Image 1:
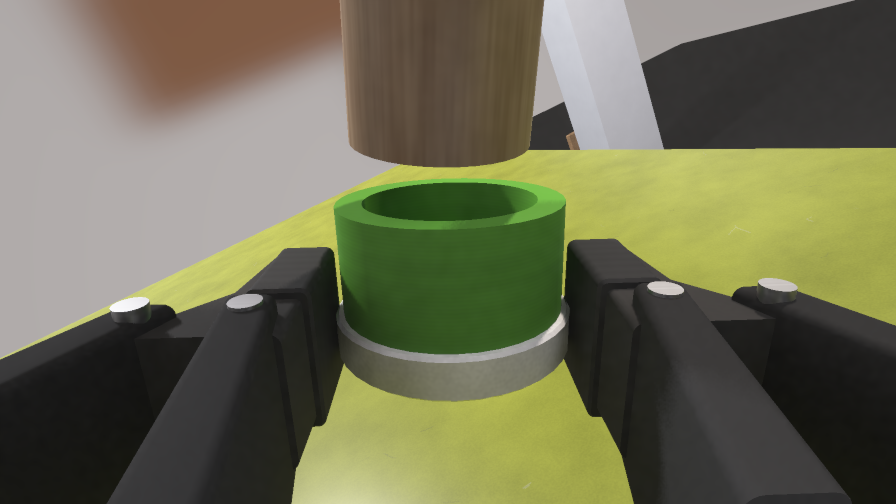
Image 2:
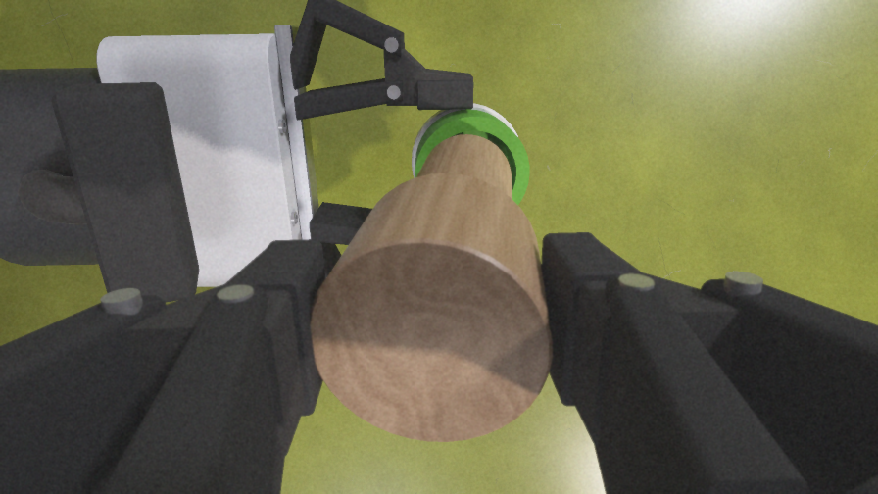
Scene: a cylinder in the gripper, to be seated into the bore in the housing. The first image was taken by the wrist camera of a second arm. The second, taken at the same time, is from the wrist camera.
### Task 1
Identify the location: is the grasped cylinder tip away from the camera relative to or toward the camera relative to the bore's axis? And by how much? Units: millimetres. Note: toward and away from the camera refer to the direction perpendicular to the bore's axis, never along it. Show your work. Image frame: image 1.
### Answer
Image 1: tip at (439, 139), bore at (449, 198)
Image 2: tip at (466, 179), bore at (472, 175)
Let g be the gap along the axis, d the offset away from image 1's camera, and s the offset to the right in image 1
s ≈ -1.4 mm
In image 1 it looks 9.7 mm out along the axis: 0.98 g + 0.21 d = 9.7
In image 2 it looks -2.4 mm across the axis (right is positive): 0.92 d - 0.39 s = -2.4
Solving: g = 10.6 mm, d = -3.2 mm
Answer: 3.2 mm toward
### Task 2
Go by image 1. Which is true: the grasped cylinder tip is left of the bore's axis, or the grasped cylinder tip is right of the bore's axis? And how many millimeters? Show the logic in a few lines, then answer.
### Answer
Tip at (439, 139), bore at (449, 198)
Gap along the axis ≈ 10.6 mm
Pushed straight in, it lands at (441, 202)
Its miss has a component of 8.0 px left
Scale that way ≈ 5.75 px/mm
Offset = 8.0 / 5.75 = 1.4 mm
Answer: 1.4 mm left
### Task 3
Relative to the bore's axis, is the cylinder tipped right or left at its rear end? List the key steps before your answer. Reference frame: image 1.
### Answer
Tip at (439, 139)
10 mm back along its center line: (440, 76)
If it were straight, that would be at (437, 75)
The difference has a component of 3.3 px right
At about 6.37 px/mm, that's 3.3 / 6.37 = 0.5 mm
Its rear end leans asin(0.5 / 10) = 3° that way, so its tip points left
Answer: Right
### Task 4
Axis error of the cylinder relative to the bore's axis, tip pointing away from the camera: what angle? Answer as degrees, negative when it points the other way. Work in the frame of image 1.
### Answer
9
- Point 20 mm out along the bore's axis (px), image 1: (446, 79)
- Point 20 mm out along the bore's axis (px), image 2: (479, 190)
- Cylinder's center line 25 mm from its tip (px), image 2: (460, 205)
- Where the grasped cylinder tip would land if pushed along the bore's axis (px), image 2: (463, 171)
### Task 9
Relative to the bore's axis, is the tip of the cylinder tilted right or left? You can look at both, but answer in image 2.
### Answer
Right
